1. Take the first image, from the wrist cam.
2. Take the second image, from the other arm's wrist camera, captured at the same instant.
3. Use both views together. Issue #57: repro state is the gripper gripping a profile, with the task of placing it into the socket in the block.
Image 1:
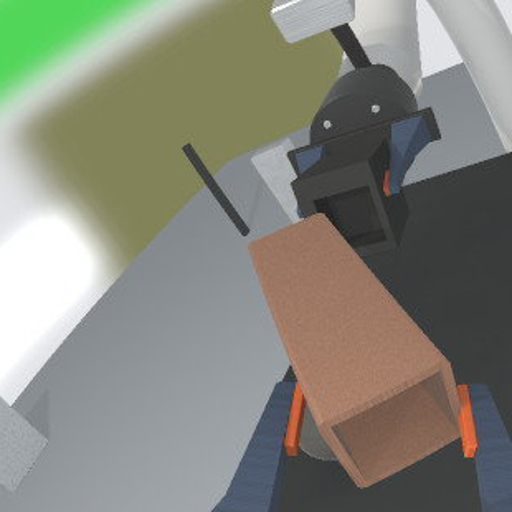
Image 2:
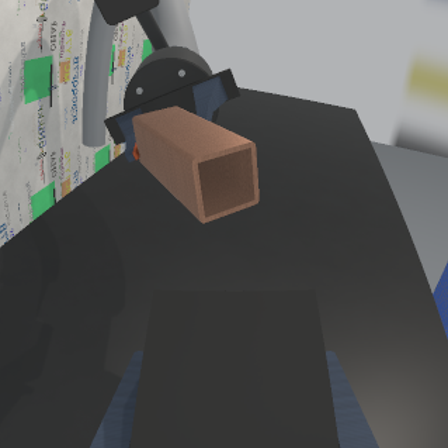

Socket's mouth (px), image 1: (350,220)
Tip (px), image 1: (299,261)
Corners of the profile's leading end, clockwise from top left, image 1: (245,244), (323,210), (348,276), (277,308)
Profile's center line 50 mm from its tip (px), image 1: (345,341)
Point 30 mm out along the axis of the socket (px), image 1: (335,244)
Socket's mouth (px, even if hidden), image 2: (226,341)
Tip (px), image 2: (228,182)
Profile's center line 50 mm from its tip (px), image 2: (181,150)
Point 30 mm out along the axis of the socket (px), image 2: (227,270)
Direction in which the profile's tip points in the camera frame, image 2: [0.50, 0.31, -0.81]
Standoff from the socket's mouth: 68.8 mm
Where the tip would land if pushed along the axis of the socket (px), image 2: (225,323)
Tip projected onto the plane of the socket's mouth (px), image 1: (343,201)
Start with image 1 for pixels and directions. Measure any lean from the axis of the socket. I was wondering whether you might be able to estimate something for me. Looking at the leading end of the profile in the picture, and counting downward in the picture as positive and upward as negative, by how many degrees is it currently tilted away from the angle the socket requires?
-2°
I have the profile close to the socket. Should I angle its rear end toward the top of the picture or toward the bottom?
Top
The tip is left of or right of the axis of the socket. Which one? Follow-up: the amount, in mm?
Left, 3.1 mm
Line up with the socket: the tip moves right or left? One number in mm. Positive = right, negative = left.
3.1
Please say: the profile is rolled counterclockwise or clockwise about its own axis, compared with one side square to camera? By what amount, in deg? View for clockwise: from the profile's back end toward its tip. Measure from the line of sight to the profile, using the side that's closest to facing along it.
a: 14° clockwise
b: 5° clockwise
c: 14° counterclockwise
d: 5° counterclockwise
b
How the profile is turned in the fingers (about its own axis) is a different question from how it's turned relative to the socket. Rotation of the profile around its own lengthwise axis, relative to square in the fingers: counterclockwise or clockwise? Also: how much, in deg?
Counterclockwise, 17°
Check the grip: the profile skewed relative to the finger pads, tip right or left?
Left
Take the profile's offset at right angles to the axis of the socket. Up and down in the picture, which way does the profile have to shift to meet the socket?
Down
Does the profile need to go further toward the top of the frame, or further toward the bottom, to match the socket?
Further toward the bottom
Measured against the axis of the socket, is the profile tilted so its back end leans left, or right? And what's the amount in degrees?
Right, 33°
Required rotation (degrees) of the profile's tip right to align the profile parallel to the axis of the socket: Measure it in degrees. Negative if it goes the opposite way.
33
